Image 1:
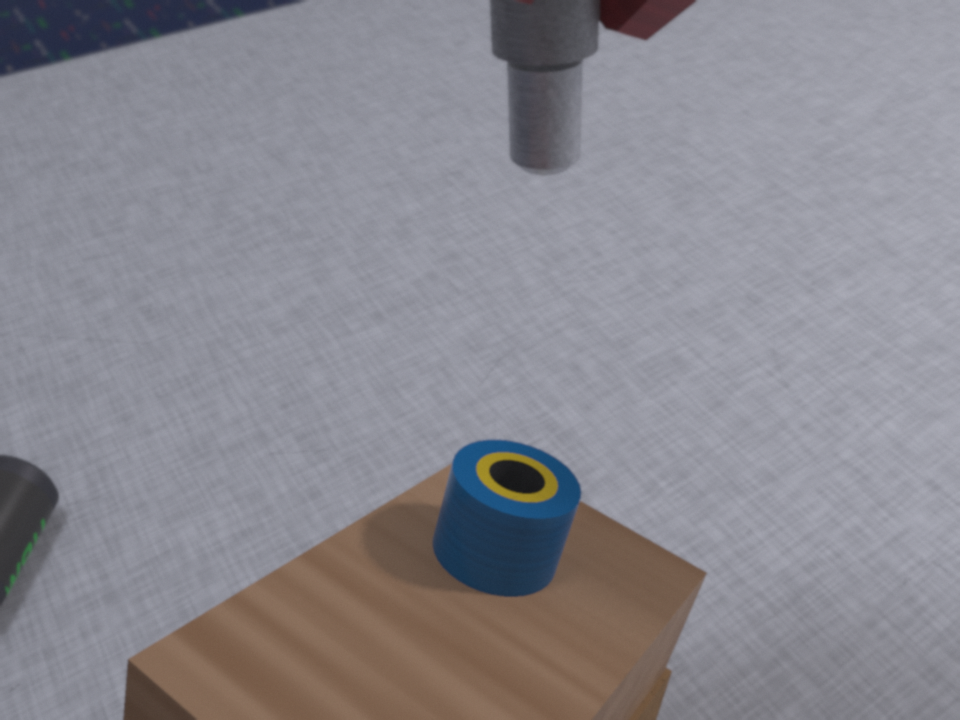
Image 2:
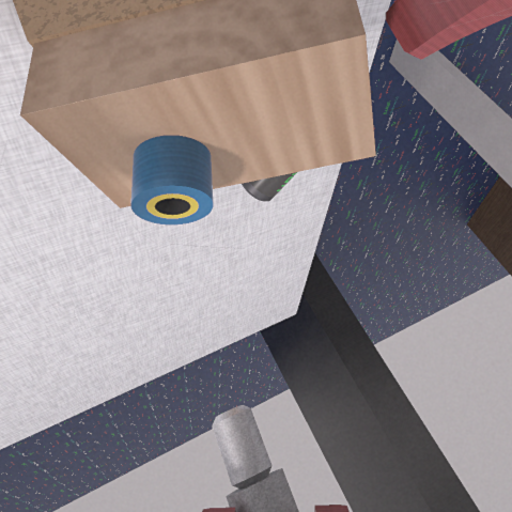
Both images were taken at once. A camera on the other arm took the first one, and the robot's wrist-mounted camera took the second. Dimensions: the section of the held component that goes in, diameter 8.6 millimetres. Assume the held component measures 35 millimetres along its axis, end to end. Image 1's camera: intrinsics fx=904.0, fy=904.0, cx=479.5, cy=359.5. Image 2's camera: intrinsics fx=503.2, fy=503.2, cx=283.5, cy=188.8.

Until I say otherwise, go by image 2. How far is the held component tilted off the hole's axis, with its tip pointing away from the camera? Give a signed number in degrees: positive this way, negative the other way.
-2
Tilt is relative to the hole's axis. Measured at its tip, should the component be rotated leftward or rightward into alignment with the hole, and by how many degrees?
Rightward, 18°
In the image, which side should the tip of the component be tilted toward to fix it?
Right
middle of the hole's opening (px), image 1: (517, 476)
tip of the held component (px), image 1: (545, 165)
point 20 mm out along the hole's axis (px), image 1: (550, 363)
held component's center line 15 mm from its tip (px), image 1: (544, 39)
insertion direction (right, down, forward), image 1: [-0.23, 0.87, 0.44]
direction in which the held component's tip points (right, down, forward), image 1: [0.05, 0.82, 0.57]
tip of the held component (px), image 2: (229, 411)
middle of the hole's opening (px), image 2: (172, 206)
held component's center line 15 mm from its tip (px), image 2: (256, 487)
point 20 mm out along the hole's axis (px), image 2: (172, 281)
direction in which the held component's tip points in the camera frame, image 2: [-0.40, -0.83, 0.39]
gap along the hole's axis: 49.4 mm
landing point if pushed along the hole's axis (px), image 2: (218, 204)
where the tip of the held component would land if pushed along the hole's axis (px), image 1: (458, 492)
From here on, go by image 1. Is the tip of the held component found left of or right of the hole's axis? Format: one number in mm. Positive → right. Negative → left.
-7.8
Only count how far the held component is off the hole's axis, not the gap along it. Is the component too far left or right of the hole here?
left
